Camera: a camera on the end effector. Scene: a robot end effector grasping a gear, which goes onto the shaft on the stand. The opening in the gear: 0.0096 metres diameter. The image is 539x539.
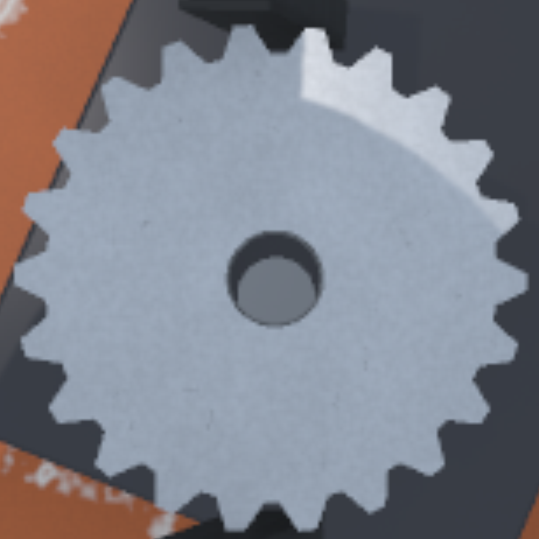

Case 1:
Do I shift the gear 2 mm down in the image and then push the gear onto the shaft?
Yes. It's already straight, so go ahead.
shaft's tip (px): (276, 295)
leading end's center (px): (274, 278)
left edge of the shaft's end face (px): (237, 295)
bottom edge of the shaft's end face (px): (276, 333)
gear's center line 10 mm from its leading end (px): (275, 278)
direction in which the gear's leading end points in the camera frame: [-0.13, 0.00, 0.99]
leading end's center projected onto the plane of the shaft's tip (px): (274, 278)
